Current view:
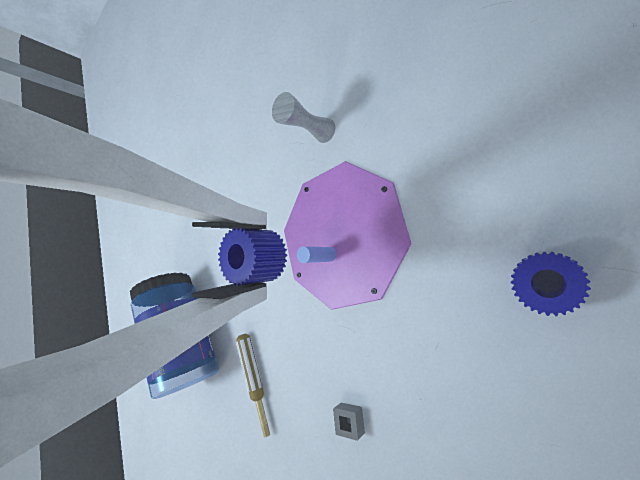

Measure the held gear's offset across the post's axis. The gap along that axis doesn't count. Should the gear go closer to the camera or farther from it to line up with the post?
Farther
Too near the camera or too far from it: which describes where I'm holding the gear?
Too near the camera.
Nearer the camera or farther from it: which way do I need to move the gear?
Farther from it.
